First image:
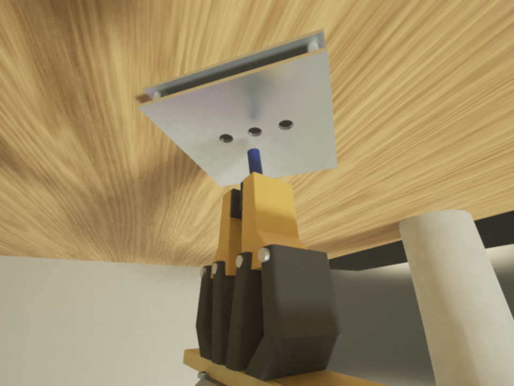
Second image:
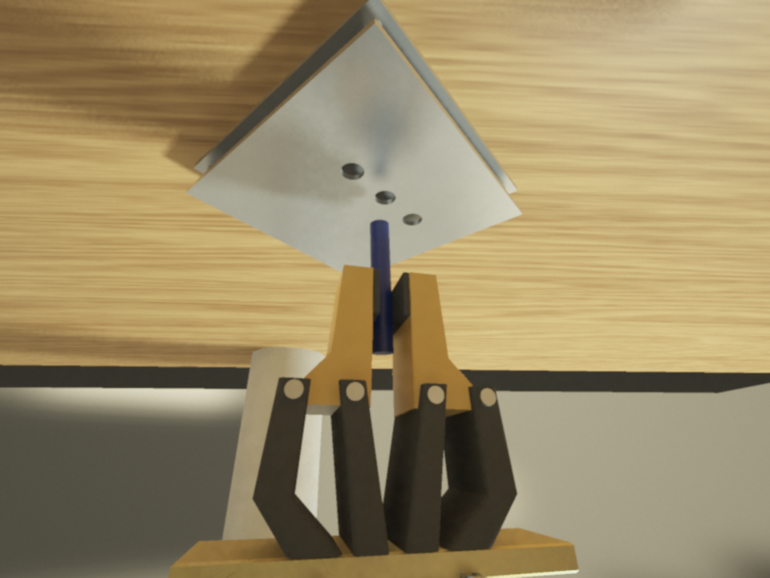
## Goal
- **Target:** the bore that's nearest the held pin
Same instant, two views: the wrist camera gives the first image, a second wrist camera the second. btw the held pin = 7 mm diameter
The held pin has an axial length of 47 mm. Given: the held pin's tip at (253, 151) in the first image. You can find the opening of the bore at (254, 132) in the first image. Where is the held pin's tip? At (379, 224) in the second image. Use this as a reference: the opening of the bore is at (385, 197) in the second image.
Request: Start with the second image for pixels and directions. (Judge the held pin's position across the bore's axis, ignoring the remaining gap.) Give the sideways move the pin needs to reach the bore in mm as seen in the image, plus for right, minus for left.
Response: +2.0 mm
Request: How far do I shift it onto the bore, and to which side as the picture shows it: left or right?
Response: 2.0 mm to the right
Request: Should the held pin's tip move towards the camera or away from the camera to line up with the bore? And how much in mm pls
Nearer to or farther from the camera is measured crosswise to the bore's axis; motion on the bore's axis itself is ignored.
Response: 0.1 mm away
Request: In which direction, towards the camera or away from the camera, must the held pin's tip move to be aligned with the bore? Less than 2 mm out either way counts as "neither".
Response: neither
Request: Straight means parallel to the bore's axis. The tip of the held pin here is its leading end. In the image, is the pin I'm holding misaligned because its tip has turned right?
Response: No
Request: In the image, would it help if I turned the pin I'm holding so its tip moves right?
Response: Yes
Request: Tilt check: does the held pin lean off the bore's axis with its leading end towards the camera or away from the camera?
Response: towards
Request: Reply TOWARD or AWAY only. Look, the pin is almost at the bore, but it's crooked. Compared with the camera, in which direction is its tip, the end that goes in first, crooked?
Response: TOWARD
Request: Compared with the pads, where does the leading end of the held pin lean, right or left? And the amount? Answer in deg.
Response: 2.9 degrees left
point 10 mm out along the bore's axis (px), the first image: (254, 146)
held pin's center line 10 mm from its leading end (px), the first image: (255, 167)
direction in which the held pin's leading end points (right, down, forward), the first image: [-0.11, -0.90, 0.43]
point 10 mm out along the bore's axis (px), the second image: (385, 219)
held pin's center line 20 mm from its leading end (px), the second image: (380, 275)
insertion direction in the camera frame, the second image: [0.00, -0.90, 0.44]
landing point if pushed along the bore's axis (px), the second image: (379, 197)
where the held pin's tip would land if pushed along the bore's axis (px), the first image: (253, 134)
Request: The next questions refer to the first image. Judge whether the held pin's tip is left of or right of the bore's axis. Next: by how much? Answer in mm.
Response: 0.8 mm left
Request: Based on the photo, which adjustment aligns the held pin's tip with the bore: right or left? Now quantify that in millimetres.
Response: 0.8 mm right
